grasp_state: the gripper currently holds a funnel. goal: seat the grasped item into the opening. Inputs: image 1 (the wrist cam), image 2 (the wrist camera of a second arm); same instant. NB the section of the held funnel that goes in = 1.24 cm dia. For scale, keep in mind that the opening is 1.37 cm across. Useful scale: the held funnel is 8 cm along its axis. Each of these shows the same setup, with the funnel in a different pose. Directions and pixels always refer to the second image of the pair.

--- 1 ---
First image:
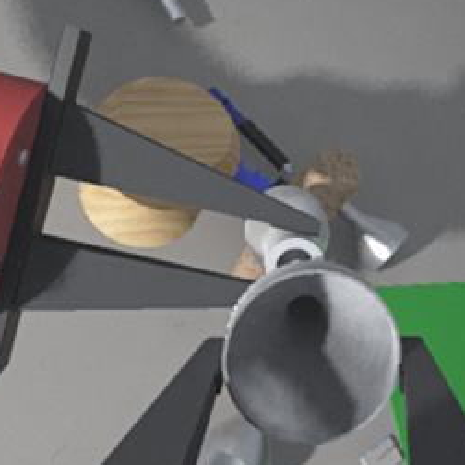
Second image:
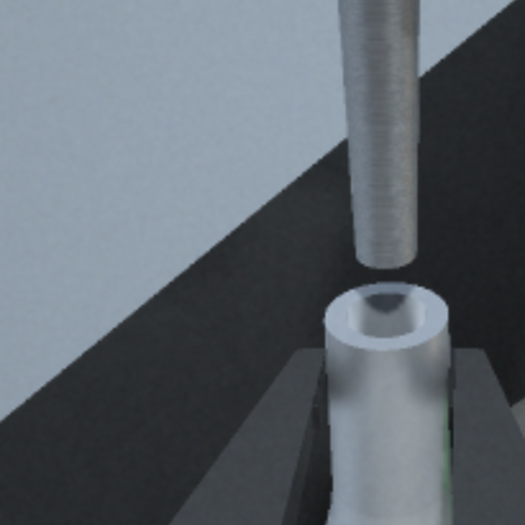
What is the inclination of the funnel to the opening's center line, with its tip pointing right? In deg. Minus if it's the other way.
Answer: 0
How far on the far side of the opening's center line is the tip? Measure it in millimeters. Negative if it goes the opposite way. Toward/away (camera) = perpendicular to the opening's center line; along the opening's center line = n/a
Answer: -0.1
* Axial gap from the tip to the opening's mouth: 11.5 mm

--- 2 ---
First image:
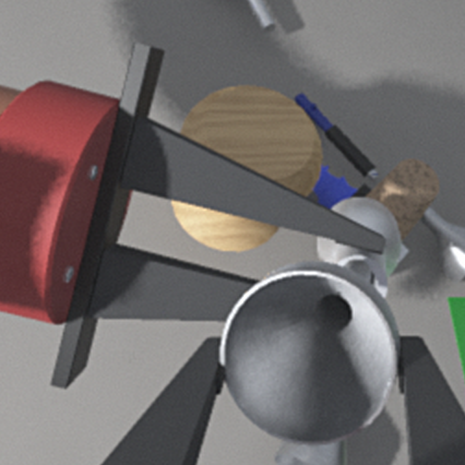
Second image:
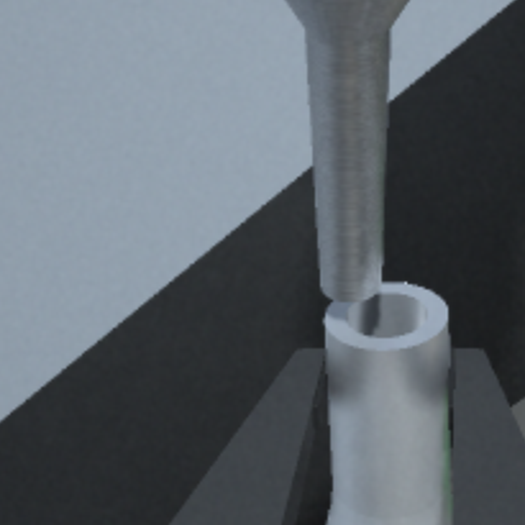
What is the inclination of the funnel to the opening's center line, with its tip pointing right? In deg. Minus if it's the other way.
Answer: -1
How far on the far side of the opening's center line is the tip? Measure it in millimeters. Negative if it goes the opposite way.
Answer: -1.2
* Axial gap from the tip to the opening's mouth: 6.9 mm

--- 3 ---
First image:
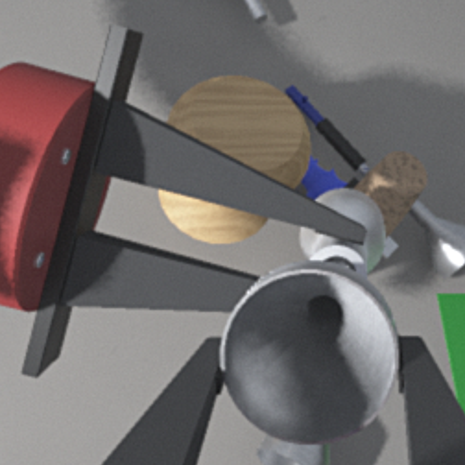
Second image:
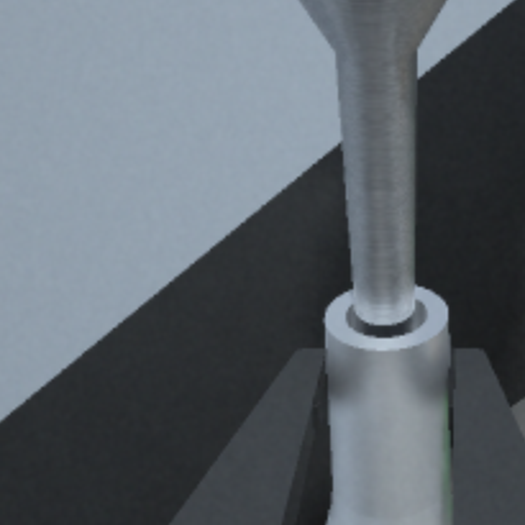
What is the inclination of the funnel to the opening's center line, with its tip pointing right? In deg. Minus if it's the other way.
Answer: 0
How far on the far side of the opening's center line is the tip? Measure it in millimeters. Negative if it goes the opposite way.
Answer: -0.1
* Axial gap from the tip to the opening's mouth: 1.3 mm

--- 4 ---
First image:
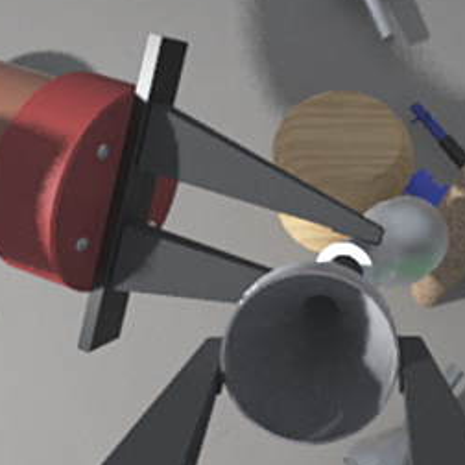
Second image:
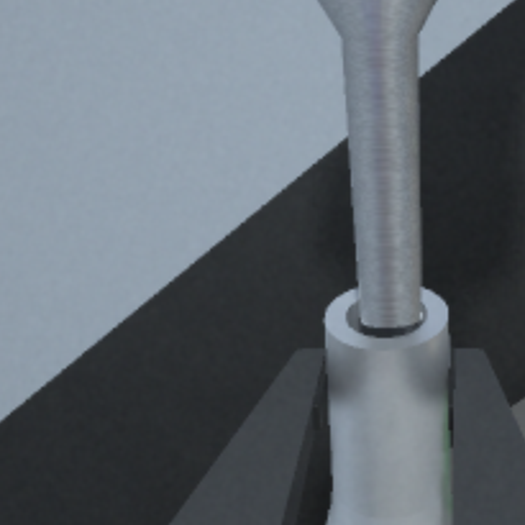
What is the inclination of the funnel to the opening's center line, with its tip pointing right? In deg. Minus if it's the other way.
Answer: 1
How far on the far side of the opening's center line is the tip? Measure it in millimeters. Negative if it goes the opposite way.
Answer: -4.8
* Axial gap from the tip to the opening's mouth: 2.1 mm

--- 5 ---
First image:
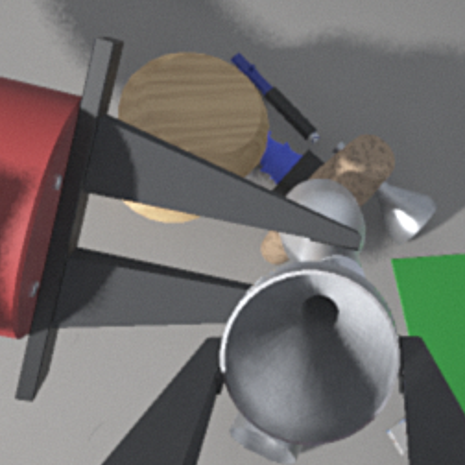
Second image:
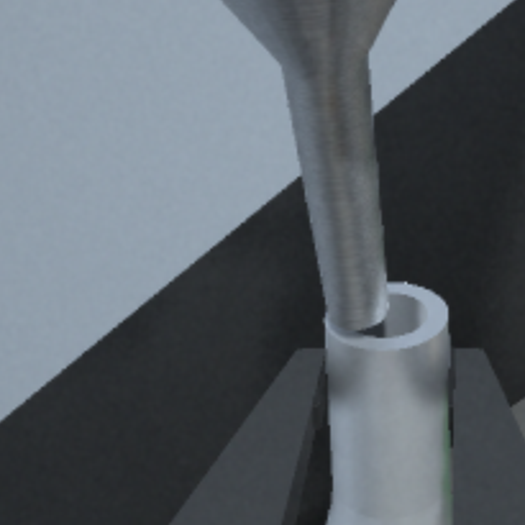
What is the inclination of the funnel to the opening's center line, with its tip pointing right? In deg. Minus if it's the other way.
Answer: 4
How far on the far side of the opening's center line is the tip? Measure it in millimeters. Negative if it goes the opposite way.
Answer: -3.7
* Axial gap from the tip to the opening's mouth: 3.6 mm

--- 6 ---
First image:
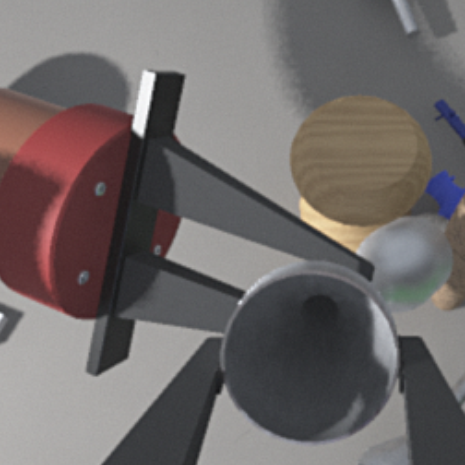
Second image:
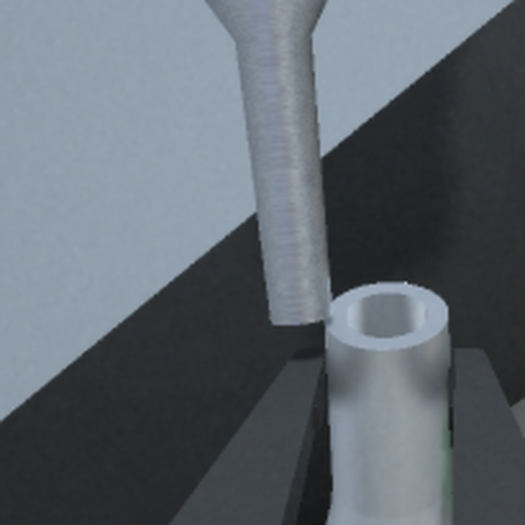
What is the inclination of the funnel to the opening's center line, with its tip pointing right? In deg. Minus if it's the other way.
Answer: 3
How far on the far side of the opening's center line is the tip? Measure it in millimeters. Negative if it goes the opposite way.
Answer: -2.4
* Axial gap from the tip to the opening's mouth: 2.0 mm
